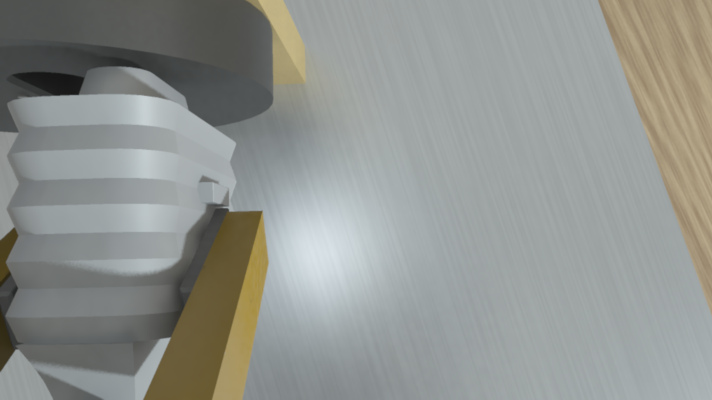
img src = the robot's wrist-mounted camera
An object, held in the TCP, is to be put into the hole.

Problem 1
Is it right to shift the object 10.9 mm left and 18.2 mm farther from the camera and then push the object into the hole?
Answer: Yes. It's already straight, so go ahead.
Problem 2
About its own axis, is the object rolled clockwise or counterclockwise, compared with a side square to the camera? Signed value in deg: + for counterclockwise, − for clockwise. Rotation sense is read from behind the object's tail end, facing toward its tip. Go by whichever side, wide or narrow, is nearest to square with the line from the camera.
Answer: 19
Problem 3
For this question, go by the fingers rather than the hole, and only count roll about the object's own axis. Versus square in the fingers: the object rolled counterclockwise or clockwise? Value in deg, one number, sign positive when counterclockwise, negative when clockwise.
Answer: 0
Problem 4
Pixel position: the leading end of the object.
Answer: (139, 86)
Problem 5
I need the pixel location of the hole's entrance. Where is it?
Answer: (75, 93)
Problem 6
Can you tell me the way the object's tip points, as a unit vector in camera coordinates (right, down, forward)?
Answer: [-0.02, -1.00, 0.08]
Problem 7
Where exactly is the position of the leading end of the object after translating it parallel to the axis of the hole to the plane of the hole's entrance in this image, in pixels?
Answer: (139, 74)
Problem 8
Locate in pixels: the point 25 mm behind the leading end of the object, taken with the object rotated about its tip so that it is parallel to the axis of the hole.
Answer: (140, 234)
